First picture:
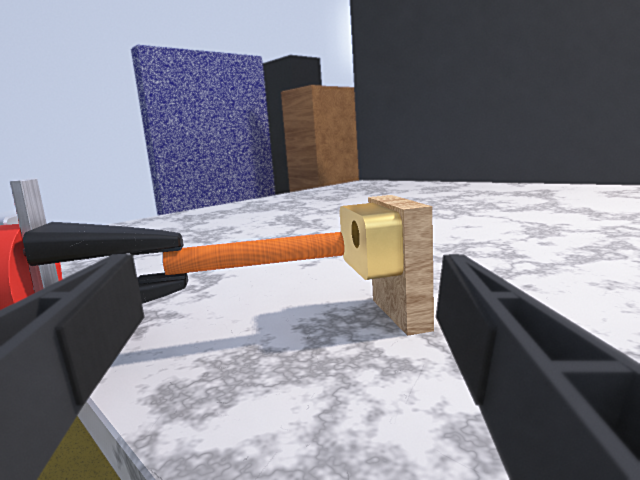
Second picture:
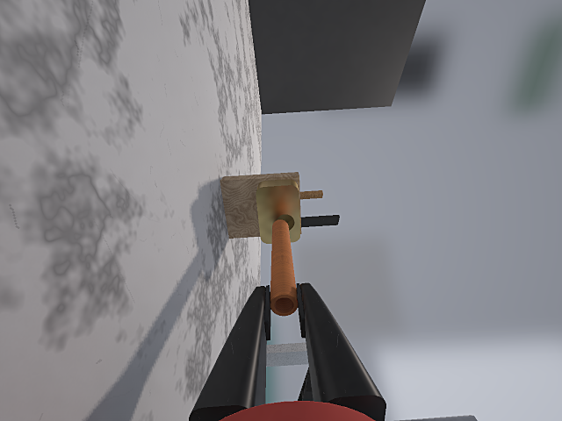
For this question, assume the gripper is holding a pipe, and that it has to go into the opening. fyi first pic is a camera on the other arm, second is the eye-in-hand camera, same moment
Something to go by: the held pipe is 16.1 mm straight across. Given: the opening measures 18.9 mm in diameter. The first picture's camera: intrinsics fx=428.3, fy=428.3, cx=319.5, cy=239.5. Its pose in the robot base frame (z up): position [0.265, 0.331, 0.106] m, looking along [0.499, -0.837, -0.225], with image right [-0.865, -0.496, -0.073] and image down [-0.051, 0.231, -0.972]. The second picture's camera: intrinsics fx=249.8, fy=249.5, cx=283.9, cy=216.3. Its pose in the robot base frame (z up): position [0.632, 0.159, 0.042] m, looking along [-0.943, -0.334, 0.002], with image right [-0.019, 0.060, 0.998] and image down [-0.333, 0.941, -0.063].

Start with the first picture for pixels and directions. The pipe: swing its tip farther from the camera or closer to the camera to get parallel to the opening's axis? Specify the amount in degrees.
2 degrees farther

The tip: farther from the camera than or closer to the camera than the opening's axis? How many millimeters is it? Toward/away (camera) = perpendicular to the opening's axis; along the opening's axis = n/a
1.3 mm farther

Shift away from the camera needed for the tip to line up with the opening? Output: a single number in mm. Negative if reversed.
-1.3

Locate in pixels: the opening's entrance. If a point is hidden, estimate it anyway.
(355, 234)

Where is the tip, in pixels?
(341, 243)

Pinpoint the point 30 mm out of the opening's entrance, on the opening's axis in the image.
(311, 239)

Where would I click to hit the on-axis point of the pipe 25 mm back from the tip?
(304, 247)

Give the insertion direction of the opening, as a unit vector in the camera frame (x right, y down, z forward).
[0.97, -0.12, 0.19]

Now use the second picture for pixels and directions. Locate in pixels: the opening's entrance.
(285, 222)

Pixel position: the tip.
(280, 227)

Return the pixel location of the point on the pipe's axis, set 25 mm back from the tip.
(280, 238)

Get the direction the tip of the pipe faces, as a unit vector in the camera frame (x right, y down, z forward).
[-0.03, -0.36, 0.93]

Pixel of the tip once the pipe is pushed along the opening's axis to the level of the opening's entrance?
(280, 223)

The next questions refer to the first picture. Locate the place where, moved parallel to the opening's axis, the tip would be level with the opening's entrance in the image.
(355, 241)

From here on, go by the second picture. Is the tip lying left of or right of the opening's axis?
left

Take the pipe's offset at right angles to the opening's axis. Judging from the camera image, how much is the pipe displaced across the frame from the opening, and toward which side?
5.2 mm toward the left
